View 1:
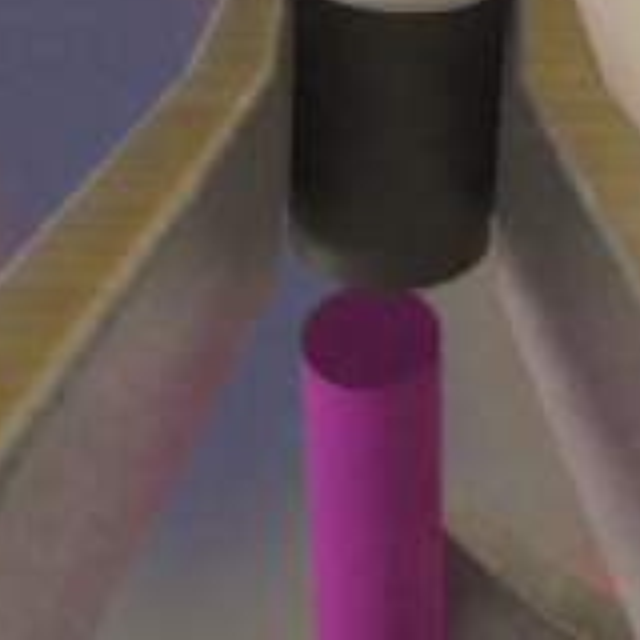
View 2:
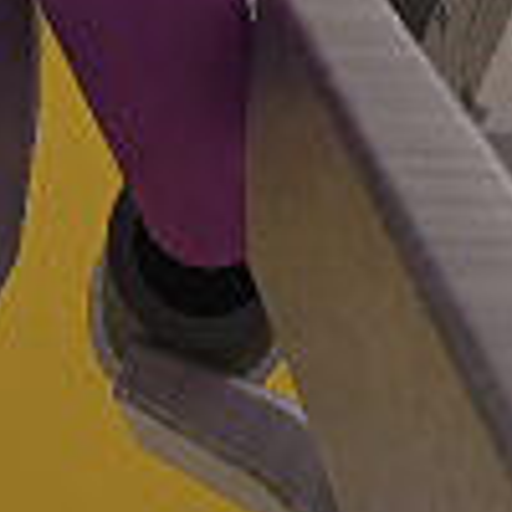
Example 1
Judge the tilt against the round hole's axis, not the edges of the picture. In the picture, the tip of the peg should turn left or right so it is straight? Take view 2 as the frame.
left
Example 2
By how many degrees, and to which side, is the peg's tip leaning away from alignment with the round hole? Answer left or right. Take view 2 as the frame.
9 degrees, right
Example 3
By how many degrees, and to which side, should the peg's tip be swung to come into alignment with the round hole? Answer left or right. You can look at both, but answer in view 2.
9 degrees, left
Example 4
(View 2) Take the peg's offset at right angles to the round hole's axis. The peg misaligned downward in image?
No
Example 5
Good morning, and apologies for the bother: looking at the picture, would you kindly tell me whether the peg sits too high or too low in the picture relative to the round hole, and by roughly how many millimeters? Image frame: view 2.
Too high, by 1 mm
